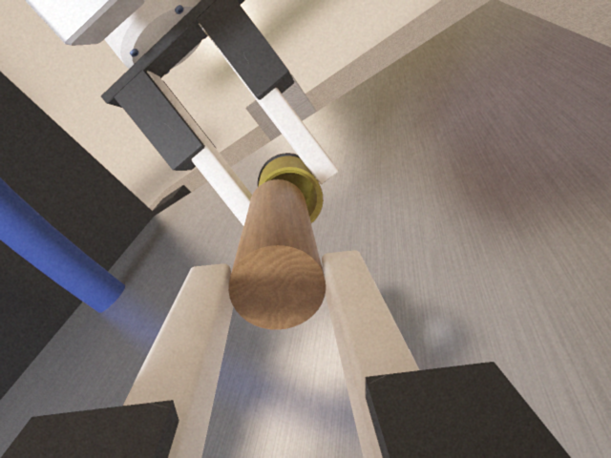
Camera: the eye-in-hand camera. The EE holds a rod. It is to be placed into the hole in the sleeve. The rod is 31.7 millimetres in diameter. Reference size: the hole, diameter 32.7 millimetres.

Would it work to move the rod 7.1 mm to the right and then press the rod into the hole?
Yes. It's already straight, so go ahead.
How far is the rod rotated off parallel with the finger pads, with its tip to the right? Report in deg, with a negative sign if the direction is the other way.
0
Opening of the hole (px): (290, 200)
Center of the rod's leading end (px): (278, 207)
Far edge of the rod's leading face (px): (279, 233)
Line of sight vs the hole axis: 17°
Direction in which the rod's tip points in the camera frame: [-0.08, -0.36, 0.93]
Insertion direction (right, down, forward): [-0.08, -0.36, 0.93]
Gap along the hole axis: 10.9 mm
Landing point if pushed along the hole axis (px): (278, 201)
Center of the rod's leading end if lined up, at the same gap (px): (290, 206)
